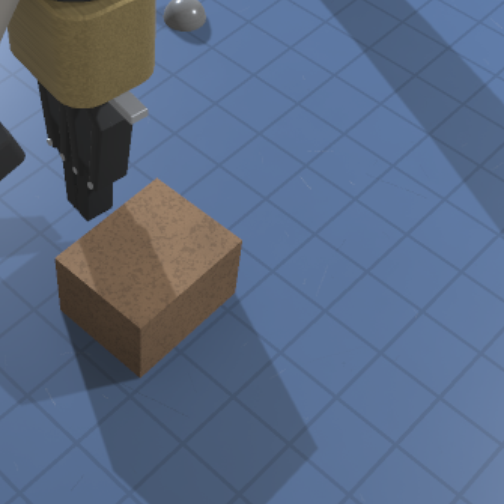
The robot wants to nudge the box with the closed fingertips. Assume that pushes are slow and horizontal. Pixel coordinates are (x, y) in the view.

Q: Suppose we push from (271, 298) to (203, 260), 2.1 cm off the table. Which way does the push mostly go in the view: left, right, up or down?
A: left

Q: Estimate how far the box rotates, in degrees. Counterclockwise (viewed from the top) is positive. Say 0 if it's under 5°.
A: 31
